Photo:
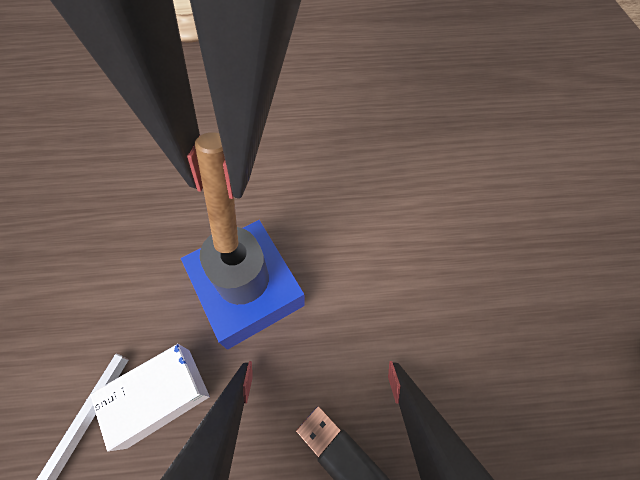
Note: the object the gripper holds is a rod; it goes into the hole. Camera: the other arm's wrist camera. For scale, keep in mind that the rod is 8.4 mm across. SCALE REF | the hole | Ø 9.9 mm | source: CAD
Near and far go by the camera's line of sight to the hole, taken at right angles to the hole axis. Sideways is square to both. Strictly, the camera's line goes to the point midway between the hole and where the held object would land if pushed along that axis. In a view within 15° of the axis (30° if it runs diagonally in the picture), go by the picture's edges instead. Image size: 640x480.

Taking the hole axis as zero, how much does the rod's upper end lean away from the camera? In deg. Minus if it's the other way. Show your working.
Tip at (226, 244)
30 mm back along its center line: (217, 181)
If it were straight, that would be at (203, 196)
The difference has a component of 10.3 px away from the camera
At about 2.89 px/mm, that's 10.3 / 2.89 = 3.6 mm
Its upper end leans asin(3.6 / 30) = 7° that way, so its tip points toward the camera
Answer: +7
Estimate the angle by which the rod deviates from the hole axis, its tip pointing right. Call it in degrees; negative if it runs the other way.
-10
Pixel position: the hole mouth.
(233, 253)
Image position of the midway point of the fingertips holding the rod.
(220, 185)
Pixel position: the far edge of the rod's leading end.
(222, 237)
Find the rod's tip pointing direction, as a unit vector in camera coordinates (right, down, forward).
[-0.10, 0.62, 0.78]
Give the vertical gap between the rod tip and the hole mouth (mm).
9.4 mm
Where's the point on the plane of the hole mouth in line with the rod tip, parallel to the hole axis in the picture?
(231, 255)
